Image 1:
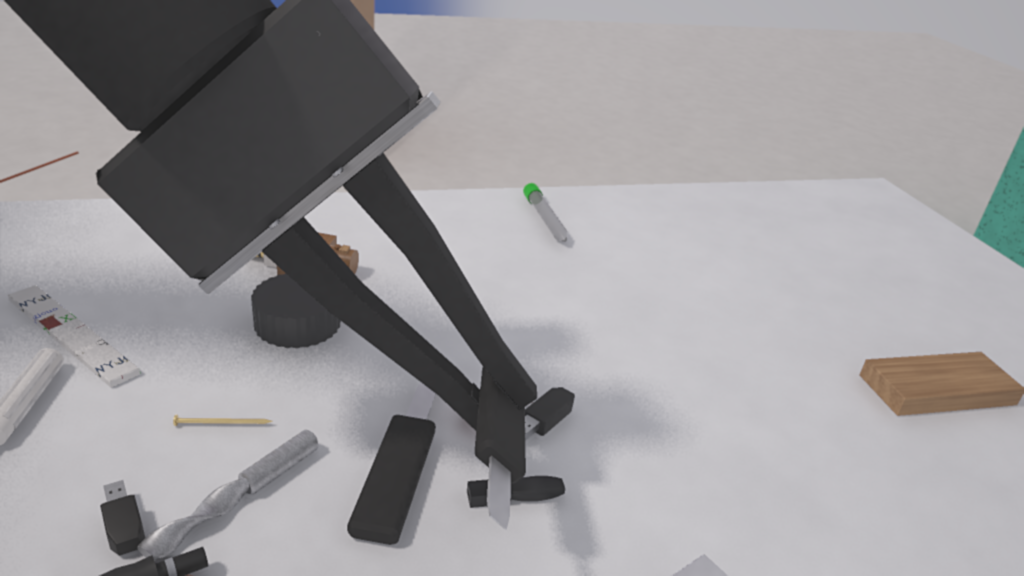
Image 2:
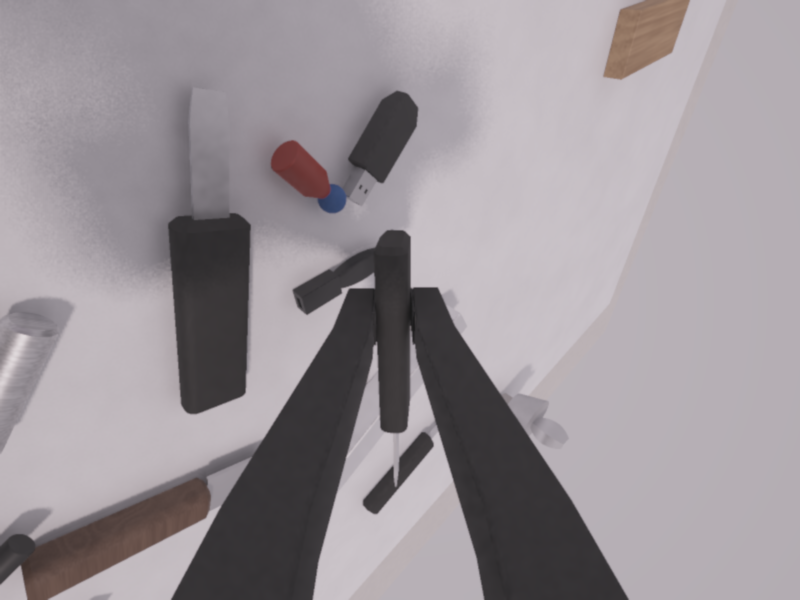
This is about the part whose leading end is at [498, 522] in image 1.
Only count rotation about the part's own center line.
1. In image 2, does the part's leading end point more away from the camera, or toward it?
away

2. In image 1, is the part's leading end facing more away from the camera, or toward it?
toward
